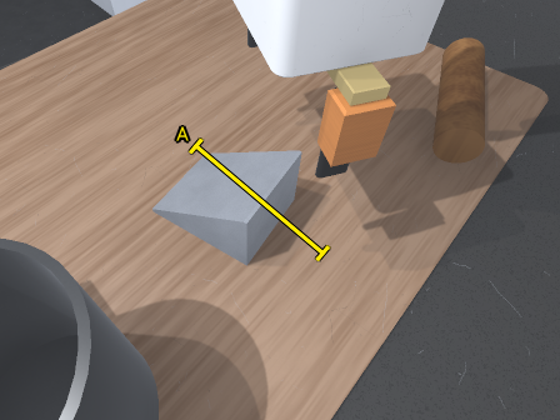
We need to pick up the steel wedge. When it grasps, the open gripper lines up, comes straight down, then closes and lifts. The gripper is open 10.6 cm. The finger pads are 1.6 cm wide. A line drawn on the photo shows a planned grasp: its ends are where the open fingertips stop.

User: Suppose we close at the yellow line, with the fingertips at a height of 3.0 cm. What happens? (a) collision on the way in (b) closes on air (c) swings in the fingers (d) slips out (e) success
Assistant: d
